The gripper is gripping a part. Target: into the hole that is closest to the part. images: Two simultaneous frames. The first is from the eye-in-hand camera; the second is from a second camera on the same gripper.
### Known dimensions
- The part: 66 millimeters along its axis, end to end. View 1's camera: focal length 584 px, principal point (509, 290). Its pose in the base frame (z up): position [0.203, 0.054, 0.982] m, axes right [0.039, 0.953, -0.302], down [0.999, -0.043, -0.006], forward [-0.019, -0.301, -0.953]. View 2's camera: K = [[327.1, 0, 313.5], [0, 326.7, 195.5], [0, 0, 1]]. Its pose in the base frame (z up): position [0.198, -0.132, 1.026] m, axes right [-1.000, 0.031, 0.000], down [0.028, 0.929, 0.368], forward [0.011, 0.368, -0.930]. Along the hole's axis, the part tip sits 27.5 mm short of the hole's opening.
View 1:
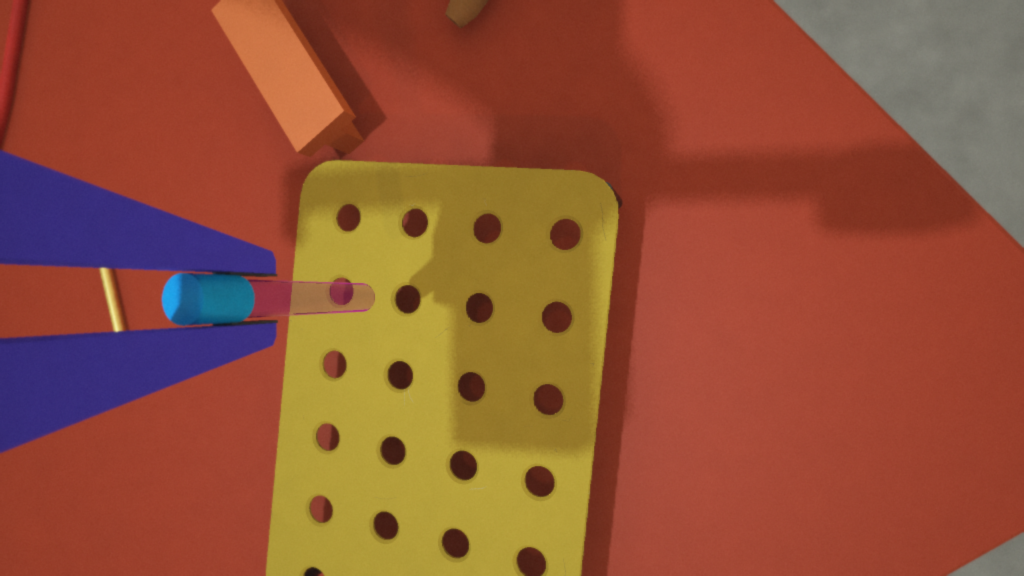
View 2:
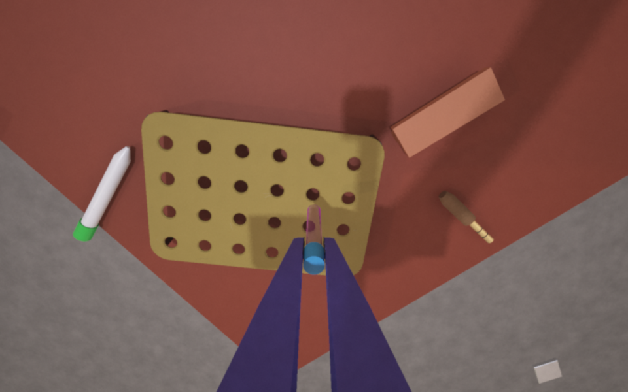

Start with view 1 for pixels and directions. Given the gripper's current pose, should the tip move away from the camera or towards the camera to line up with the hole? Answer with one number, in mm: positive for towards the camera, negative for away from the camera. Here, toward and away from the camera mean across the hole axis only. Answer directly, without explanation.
0
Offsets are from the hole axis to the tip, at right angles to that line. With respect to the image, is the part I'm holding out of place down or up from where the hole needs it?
up
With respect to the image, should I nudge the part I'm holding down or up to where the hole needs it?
down
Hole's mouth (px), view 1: (406, 299)
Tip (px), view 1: (363, 297)
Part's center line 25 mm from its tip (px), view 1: (312, 298)
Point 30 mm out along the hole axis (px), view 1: (359, 300)
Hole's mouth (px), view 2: (312, 194)
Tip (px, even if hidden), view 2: (313, 209)
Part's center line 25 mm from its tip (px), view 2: (313, 226)
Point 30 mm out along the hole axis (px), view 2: (312, 211)
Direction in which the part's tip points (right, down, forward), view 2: [0.00, -0.37, 0.93]
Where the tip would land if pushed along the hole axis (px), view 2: (313, 194)
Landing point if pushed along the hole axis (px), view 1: (406, 297)
